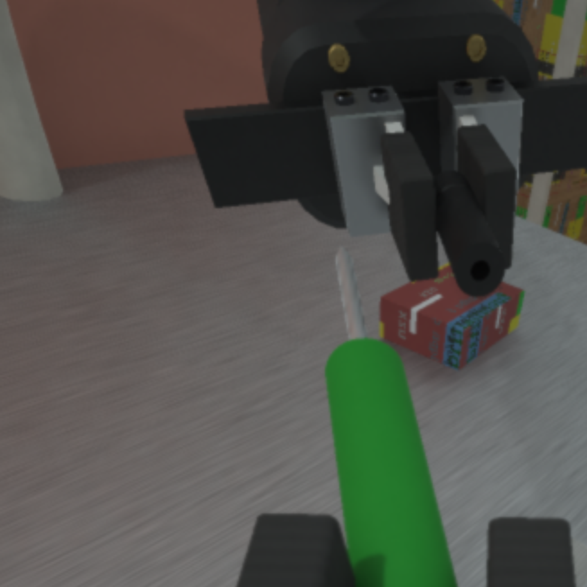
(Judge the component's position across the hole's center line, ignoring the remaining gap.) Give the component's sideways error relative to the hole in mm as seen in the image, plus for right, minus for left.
-23.3 mm
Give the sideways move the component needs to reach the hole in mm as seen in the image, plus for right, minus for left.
+23.3 mm
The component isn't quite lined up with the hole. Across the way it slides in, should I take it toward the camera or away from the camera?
away
